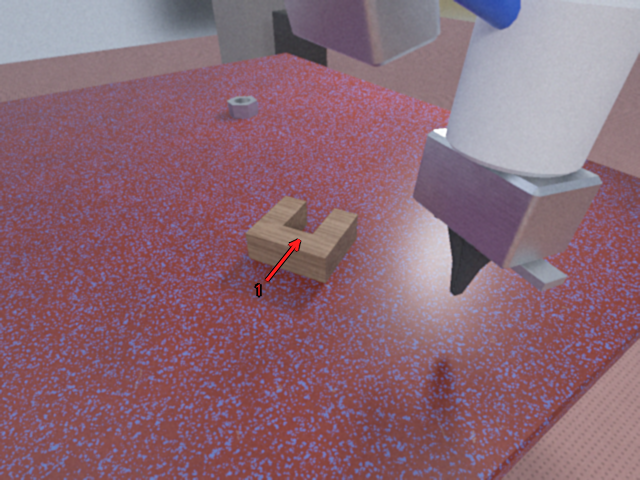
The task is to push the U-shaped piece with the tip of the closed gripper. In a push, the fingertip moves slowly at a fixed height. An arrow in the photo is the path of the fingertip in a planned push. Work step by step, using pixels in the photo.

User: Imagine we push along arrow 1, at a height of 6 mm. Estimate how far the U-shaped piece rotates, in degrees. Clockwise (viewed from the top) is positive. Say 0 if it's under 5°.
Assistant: Center of mass: (301, 238)
Path: (267, 279) to (298, 240)
Looking along the push, its line passes 5 mm left of the center of mass.
Pushing on the left turns it clockwise.
Answer: 17
